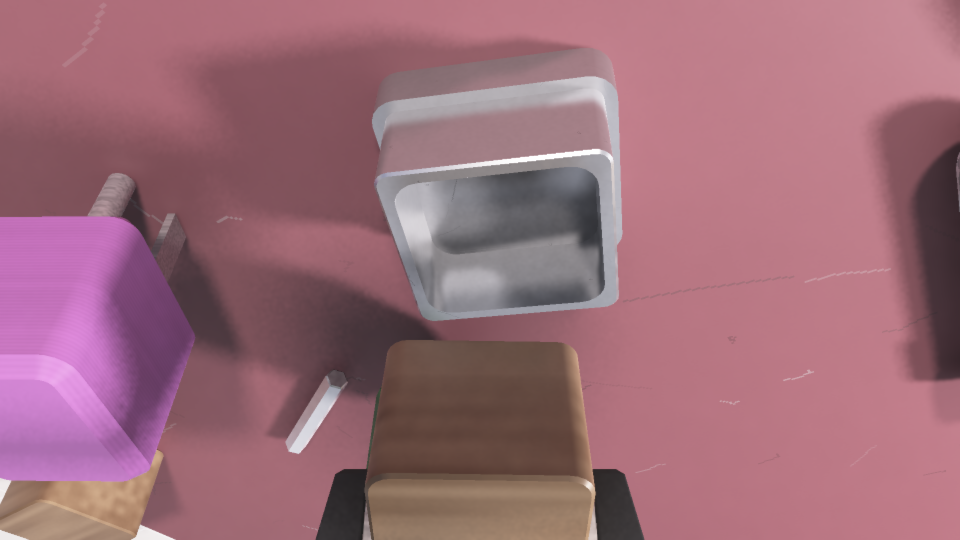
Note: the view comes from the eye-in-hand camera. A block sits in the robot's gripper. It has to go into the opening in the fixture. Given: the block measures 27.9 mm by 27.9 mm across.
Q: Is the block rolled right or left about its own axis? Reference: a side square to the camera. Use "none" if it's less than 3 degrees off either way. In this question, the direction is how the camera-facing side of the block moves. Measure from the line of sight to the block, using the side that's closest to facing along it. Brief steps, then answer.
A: Across its leading end, its midline runs from [395, 404] to [568, 407]
Square to the camera, that would run from [395, 404] to [568, 407]
So it's rolled about 0°
Final answer: none

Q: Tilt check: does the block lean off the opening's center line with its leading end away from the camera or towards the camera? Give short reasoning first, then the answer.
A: If it were straight, the block would be seen about 59° from end-on
It's seen about 47° from end-on
Its tail end leans 59 - 47 = 12° towards the camera, so its leading end points away from the camera
Final answer: Away

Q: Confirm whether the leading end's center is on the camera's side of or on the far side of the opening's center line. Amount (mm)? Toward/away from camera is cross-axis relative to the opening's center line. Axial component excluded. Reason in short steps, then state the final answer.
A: Leading end at [481, 405], opening at [505, 247]
Gap along the axis ≈ 17.2 mm
Pushed straight in, it lands at [484, 318]
Its miss has a component of 70.9 px away from the camera
Scale that way ≈ 4.04 px/mm
Offset = 70.9 / 4.04 = 17.5 mm
Final answer: Far side, 17.5 mm

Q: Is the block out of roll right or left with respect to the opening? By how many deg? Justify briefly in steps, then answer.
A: Across its leading end, its midline runs from [395, 404] to [568, 407]
Matched to the opening, that would run from [397, 414] to [568, 397]
So it's rolled about 9° right
Final answer: Right, 9 degrees

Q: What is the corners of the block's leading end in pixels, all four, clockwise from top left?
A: [389, 339], [575, 342], [562, 463], [400, 460]

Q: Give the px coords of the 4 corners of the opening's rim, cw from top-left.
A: [388, 186], [597, 163], [605, 300], [431, 314]

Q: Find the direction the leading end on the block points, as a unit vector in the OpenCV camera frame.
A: [0.02, -0.60, 0.80]

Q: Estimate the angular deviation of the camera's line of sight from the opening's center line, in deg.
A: 46 degrees

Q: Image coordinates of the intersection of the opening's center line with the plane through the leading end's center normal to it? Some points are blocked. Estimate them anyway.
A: [505, 338]

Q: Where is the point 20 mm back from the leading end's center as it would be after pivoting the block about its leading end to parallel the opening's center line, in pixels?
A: [478, 532]

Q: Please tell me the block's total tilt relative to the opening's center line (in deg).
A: 12 degrees
